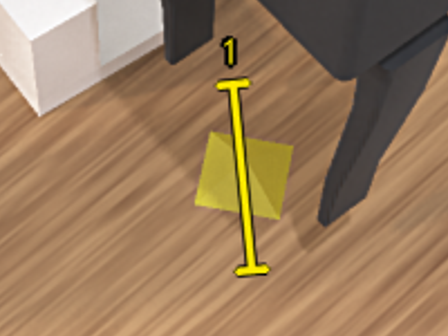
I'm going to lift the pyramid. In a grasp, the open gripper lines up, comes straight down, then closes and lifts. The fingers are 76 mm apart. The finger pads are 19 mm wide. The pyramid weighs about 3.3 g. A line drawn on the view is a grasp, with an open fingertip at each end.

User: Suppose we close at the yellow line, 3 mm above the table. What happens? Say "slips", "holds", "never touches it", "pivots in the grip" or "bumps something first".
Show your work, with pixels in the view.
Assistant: Open fingertips: (233, 84) and (252, 270)
Way in: clear.
The fingers overlap it by 8 mm from their tips.
They meet a corner or a slope.
That's too steep for friction to hold.
Answer: slips
